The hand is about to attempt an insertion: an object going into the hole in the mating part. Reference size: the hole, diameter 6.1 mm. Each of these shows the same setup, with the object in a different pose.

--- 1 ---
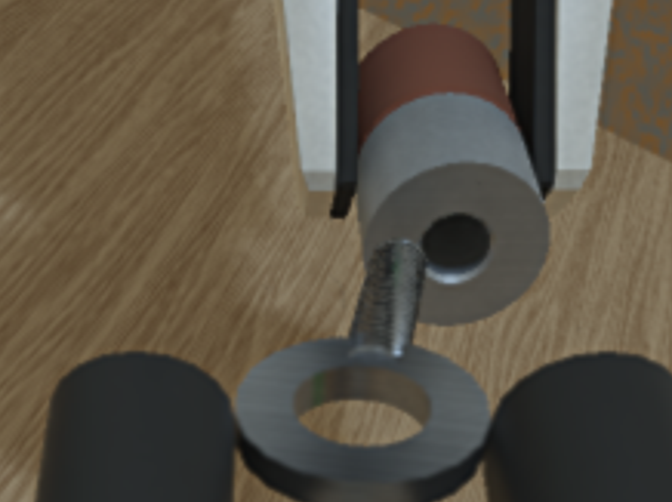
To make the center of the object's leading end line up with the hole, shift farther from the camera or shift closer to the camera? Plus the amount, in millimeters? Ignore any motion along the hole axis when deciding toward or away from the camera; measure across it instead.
Farther, 2.2 mm
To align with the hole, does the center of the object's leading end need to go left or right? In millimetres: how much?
Right, 4.9 mm
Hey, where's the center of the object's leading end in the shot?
[398, 264]
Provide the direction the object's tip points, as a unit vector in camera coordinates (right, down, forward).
[0.23, -0.65, 0.73]
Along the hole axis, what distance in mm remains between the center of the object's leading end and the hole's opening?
4.0 mm

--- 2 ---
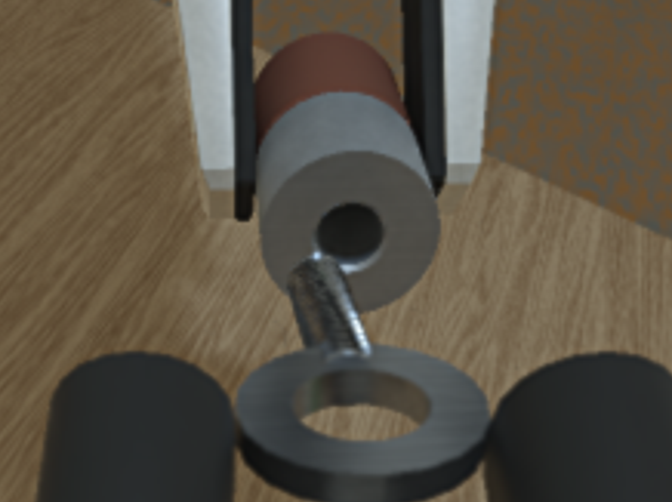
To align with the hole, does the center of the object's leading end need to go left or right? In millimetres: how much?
Right, 3.6 mm
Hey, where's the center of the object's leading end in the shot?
[315, 279]
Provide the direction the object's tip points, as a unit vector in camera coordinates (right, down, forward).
[-0.07, -0.61, 0.79]
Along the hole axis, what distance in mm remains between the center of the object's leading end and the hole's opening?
6.9 mm

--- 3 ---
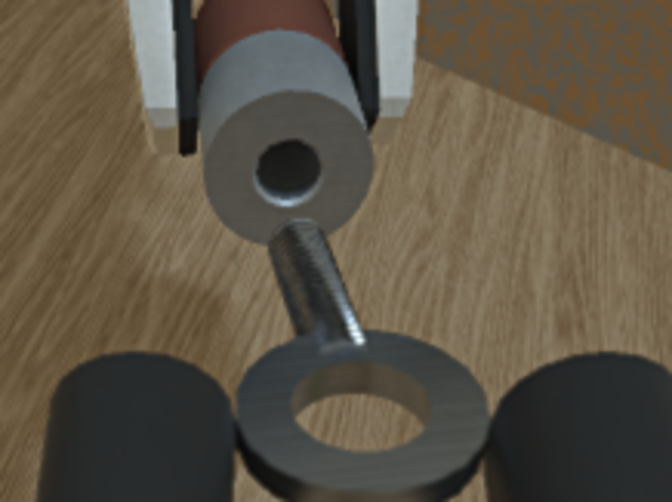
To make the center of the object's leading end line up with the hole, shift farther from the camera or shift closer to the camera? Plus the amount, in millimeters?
Farther, 2.6 mm
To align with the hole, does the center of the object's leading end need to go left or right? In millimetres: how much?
Right, 0.6 mm
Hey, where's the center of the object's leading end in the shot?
[296, 242]
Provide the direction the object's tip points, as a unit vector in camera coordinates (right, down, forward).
[-0.14, -0.71, 0.68]
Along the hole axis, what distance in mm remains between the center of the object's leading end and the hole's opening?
16.2 mm

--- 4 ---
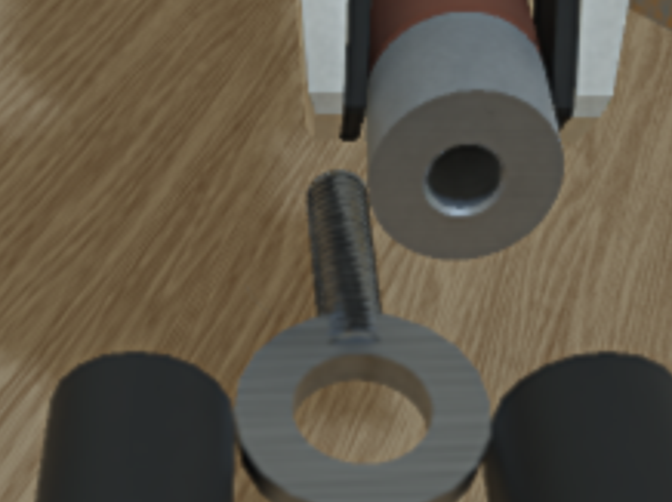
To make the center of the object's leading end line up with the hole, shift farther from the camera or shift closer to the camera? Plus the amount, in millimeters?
Farther, 3.3 mm
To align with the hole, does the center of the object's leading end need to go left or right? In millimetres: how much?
Right, 10.3 mm
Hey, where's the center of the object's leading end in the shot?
[336, 192]
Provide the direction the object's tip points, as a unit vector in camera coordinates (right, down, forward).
[-0.02, -0.85, 0.53]
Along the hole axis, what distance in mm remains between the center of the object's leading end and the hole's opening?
4.8 mm

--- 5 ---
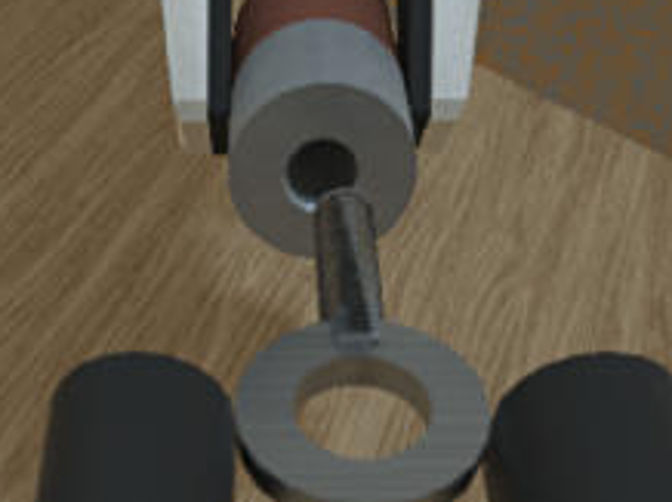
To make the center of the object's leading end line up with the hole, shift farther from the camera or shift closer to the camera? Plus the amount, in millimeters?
Closer, 0.4 mm
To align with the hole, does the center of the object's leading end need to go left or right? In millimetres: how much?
Left, 1.4 mm
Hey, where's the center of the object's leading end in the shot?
[342, 211]
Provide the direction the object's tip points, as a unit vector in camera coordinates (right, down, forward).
[0.01, -0.80, 0.60]
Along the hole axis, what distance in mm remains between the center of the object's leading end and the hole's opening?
5.7 mm

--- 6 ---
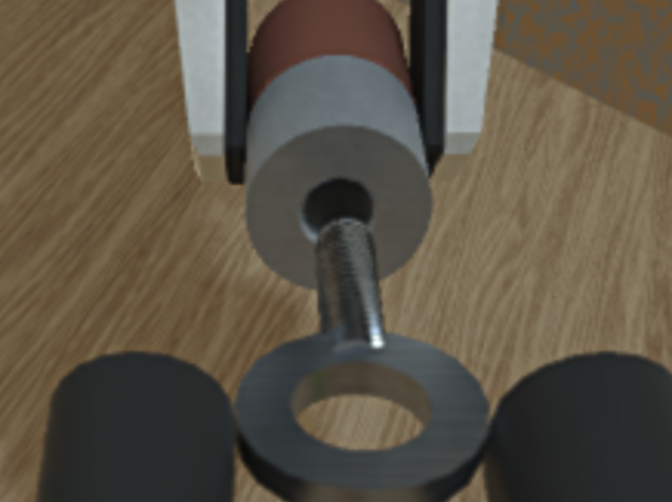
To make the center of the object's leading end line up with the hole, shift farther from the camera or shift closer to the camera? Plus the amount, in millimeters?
Closer, 0.2 mm
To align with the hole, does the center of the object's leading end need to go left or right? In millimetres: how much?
Left, 0.3 mm
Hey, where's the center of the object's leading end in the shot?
[344, 243]
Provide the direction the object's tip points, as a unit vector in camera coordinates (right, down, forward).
[0.03, -0.71, 0.70]
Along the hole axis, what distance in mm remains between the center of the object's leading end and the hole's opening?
4.6 mm

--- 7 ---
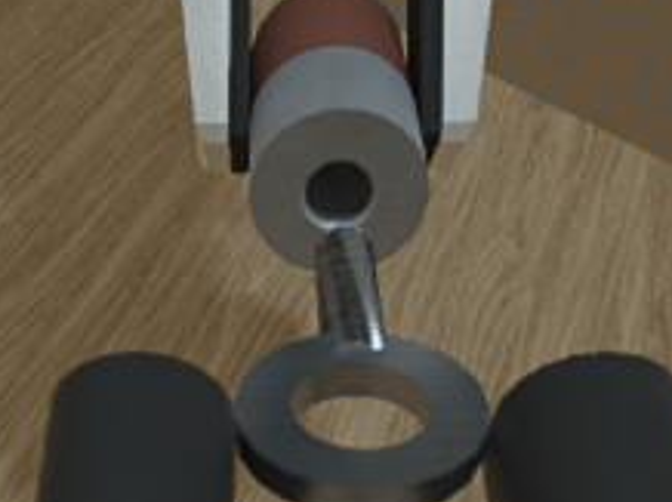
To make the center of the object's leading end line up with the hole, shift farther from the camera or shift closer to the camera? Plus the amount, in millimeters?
0.0 mm
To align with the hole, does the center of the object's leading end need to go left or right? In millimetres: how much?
0.0 mm
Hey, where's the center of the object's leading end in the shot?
[343, 249]
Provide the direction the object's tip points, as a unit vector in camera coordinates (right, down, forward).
[0.03, -0.70, 0.71]
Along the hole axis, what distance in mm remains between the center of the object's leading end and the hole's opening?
9.1 mm

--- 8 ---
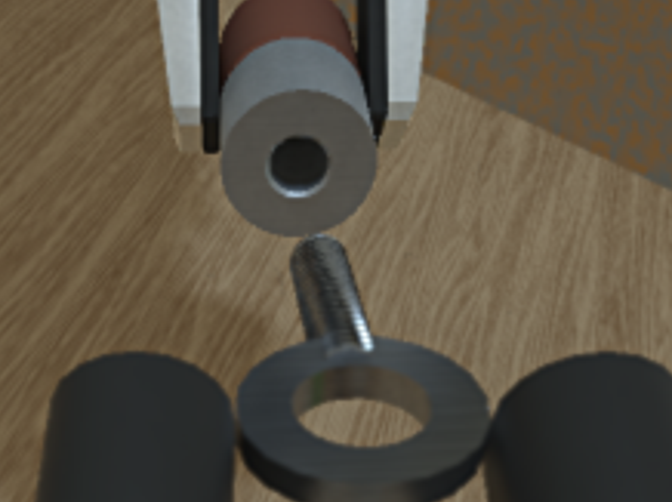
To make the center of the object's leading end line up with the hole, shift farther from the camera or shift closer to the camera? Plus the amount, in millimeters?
Farther, 4.5 mm
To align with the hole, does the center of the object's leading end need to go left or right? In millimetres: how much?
Left, 0.7 mm
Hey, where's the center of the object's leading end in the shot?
[317, 259]
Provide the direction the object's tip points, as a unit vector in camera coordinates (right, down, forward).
[-0.06, -0.67, 0.74]
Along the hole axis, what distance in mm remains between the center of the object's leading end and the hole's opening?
26.0 mm
